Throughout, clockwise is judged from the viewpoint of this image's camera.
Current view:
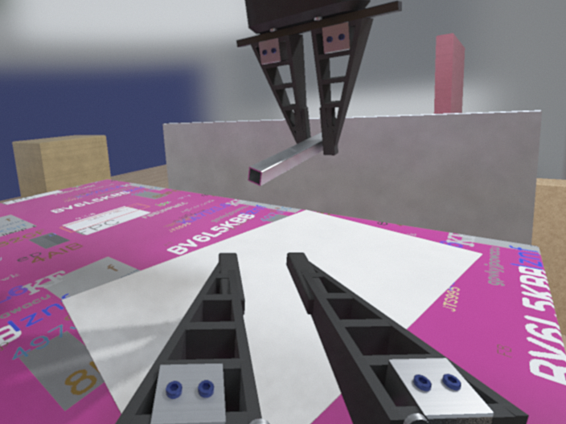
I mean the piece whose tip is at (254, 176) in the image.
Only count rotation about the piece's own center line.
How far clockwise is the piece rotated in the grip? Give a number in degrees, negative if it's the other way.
16

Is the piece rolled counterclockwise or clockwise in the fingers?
clockwise
